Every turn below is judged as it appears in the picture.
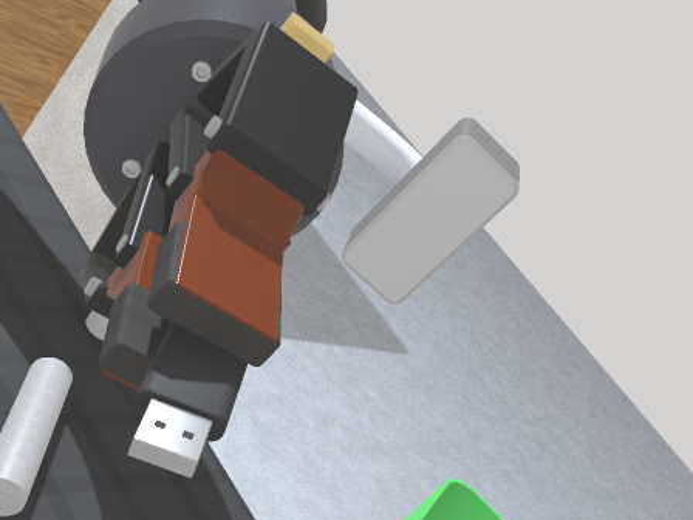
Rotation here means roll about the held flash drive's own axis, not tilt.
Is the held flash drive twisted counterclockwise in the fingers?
yes

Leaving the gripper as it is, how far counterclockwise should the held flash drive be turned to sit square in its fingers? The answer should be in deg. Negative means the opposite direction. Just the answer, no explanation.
-16.9
